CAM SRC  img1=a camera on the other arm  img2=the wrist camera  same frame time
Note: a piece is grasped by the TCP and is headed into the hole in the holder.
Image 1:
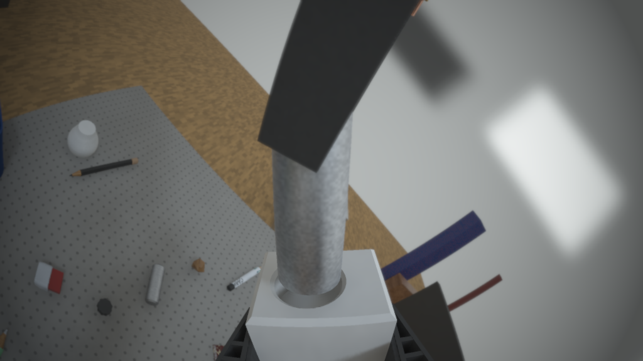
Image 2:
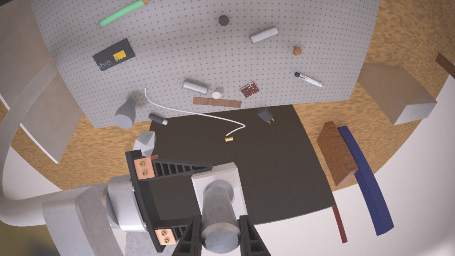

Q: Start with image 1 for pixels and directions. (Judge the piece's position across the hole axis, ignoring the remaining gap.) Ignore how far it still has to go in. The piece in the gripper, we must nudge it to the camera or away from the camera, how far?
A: Away from the camera, 2.8 mm.
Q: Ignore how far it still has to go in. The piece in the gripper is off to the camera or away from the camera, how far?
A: To the camera, 2.8 mm.
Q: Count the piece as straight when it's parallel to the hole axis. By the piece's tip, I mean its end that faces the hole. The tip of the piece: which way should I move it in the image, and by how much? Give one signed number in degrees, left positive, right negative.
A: -3.3°
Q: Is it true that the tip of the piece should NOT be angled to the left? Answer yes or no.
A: yes
